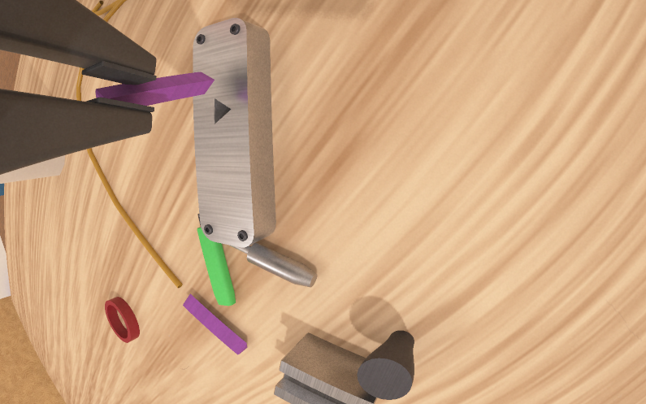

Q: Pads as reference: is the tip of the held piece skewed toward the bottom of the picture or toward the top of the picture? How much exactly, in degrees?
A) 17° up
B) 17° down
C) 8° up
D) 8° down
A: A
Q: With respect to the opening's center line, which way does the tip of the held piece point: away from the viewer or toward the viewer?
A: toward
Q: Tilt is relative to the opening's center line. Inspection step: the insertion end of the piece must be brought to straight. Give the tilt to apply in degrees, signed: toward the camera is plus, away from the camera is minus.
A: -7°
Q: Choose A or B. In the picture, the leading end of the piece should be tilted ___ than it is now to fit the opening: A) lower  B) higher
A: A
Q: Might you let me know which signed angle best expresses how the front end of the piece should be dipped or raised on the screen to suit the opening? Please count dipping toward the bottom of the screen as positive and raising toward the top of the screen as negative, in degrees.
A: +12°
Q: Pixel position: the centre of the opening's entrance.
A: [219, 110]
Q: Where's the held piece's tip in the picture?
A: [207, 81]
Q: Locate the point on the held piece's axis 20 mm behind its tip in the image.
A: [162, 89]
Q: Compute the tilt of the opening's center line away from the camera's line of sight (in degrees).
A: 43
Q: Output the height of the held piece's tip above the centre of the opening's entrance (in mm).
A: 10
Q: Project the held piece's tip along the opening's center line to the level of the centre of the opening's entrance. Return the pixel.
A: [224, 84]
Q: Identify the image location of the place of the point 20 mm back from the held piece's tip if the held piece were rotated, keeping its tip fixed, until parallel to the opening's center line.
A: [166, 76]
